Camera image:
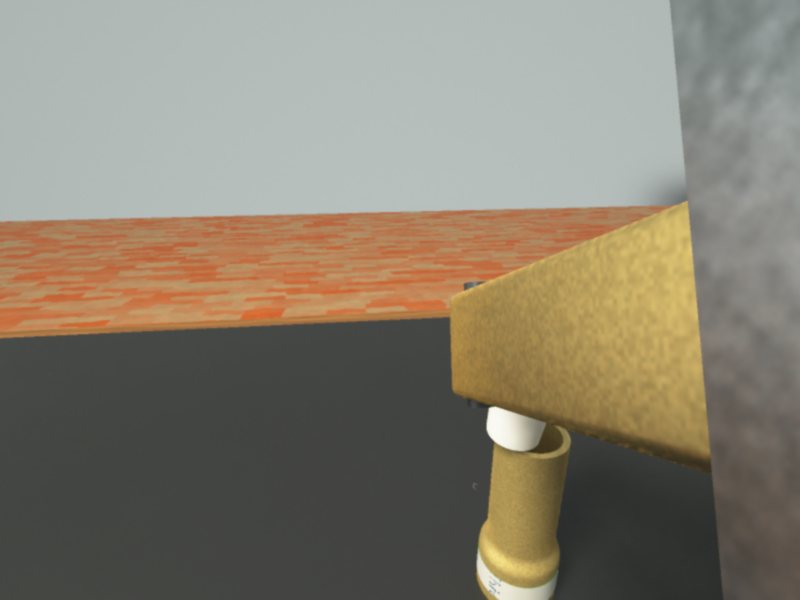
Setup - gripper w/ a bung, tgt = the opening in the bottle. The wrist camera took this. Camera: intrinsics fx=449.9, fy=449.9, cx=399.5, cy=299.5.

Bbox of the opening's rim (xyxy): [502, 416, 563, 453]
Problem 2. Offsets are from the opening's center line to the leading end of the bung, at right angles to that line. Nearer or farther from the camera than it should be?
nearer
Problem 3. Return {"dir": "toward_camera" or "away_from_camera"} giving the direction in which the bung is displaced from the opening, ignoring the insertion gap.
{"dir": "toward_camera"}
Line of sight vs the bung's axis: 51°
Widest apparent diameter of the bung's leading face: 55 px
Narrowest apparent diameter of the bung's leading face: 33 px
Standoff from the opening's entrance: 3 mm
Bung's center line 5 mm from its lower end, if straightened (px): x=514, y=417
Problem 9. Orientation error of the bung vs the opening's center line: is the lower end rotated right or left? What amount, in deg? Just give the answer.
7° left
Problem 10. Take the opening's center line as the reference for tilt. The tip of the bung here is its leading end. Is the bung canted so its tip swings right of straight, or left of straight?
Left
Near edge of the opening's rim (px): x=530, y=452
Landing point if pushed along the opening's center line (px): x=512, y=440
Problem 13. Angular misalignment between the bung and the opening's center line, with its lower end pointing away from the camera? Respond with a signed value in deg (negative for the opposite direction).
3
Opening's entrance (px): x=532, y=433
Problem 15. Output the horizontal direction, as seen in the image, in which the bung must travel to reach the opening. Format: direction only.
right
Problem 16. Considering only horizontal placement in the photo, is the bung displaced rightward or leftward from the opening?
It's displaced leftward.
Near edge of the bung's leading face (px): x=510, y=449
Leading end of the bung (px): x=512, y=431
